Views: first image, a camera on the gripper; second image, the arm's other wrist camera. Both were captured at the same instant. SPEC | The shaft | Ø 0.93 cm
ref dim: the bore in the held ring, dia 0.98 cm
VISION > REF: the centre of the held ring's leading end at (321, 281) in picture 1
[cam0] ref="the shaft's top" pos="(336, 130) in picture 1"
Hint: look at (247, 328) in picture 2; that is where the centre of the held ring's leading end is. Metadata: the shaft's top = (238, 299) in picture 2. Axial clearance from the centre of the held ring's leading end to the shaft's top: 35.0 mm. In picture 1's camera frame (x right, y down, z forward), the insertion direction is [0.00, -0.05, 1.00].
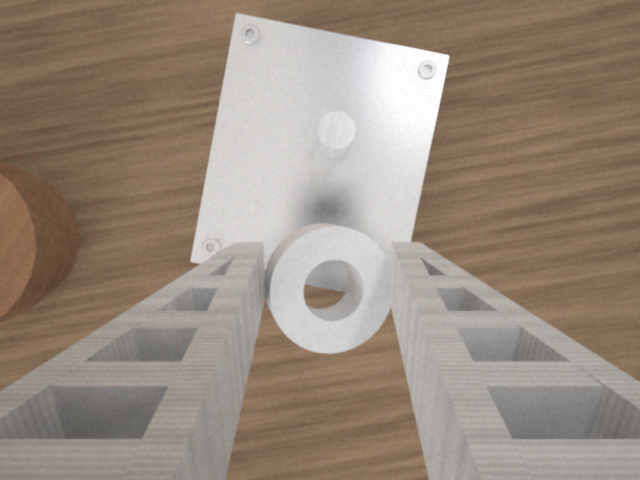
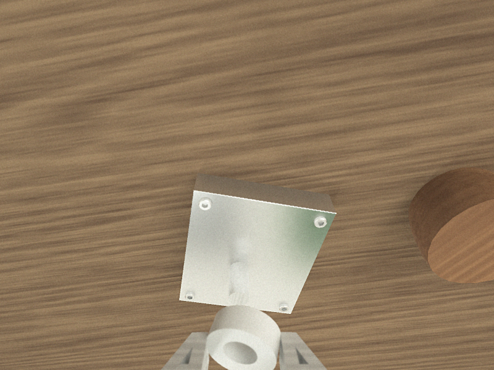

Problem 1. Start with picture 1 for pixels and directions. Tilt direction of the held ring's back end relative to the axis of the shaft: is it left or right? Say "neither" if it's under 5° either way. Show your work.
Leading end at (321, 281)
10 mm back along its center line: (337, 293)
If it were straight, that would be at (320, 290)
The difference has a component of 16.7 px right
At about 6.58 px/mm, that's 16.7 / 6.58 = 2.5 mm
Its back end leans asin(2.5 / 10) = 14° that way, so its leading end points left
Answer: right

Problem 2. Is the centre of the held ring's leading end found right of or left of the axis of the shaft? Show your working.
Leading end at (321, 281), shaft at (336, 130)
Gap along the axis ≈ 35.0 mm
Pushed straight on, it lands at (323, 261)
Its miss has a component of 13.5 px left
Scale that way ≈ 4.01 px/mm
Offset = 13.5 / 4.01 = 3.4 mm
Answer: left

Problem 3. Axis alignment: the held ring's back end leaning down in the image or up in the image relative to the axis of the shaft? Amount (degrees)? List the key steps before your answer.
Leading end at (321, 281)
10 mm back along its center line: (337, 293)
If it were straight, that would be at (320, 290)
The difference has a component of 3.2 px down in the image
At about 6.53 px/mm, that's 3.2 / 6.53 = 0.5 mm
Its back end leans asin(0.5 / 10) = 3° that way, so its leading end points up in the image
Answer: down, 3°

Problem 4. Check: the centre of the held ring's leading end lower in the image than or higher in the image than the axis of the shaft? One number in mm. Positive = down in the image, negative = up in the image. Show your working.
Leading end at (321, 281), shaft at (336, 130)
Gap along the axis ≈ 35.0 mm
Pushed straight on, it lands at (323, 261)
Its miss has a component of 131.2 px down in the image
Scale that way ≈ 4.03 px/mm
Offset = 131.2 / 4.03 = 32.6 mm
Answer: 32.6
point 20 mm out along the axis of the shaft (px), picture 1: (339, 111)
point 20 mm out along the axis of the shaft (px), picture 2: (237, 342)
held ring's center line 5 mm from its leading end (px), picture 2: (242, 343)
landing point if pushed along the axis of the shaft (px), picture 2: (246, 245)

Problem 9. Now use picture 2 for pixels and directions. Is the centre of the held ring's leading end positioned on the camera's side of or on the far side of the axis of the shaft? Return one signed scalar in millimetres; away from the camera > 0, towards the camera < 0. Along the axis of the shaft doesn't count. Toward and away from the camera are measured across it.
-32.6

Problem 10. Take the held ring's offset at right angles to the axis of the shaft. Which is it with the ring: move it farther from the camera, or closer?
Move it farther from the camera, 32.6 mm.
